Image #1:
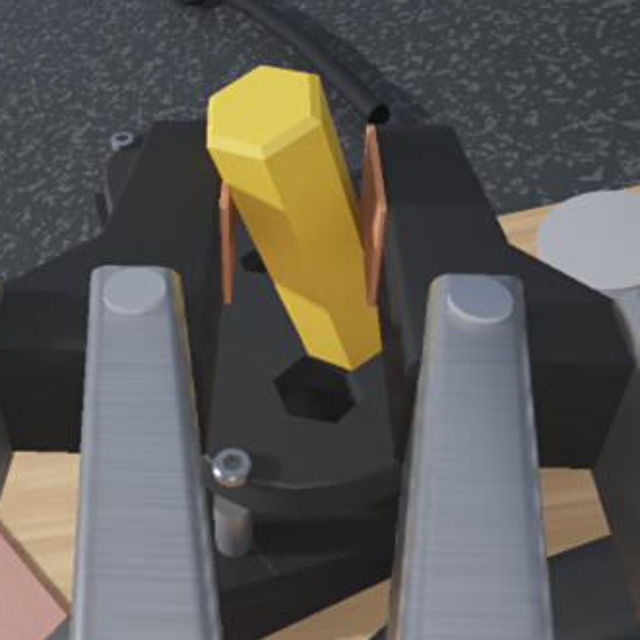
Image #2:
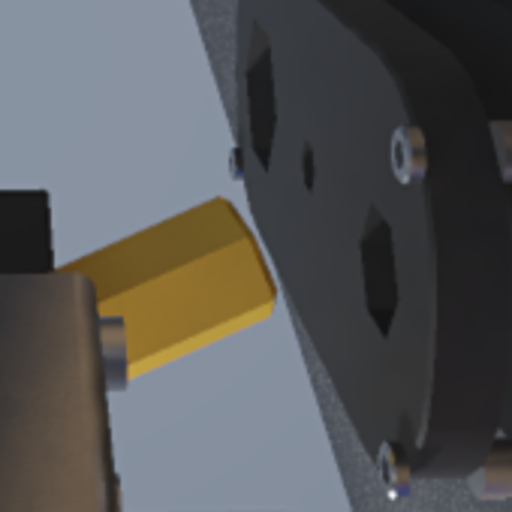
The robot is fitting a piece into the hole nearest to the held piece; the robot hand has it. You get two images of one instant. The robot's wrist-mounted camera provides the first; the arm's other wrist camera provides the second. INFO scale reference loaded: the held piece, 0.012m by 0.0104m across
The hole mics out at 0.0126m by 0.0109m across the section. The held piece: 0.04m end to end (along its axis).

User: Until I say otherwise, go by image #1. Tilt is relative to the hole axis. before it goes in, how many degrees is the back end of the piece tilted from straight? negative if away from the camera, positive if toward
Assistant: +17°
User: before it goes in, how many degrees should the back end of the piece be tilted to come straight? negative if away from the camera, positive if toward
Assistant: -17°
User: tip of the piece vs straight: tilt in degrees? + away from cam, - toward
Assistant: +17°
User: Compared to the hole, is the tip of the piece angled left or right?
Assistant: Right.
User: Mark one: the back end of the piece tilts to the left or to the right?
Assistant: left
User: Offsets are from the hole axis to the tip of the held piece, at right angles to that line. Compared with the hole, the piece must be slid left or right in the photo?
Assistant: Left
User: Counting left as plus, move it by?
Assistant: 3.4 mm
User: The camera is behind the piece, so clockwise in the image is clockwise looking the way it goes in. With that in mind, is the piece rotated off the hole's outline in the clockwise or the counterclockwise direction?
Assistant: It's rotated off in the clockwise direction.
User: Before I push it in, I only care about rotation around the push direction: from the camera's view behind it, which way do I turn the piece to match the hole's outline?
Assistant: Counterclockwise
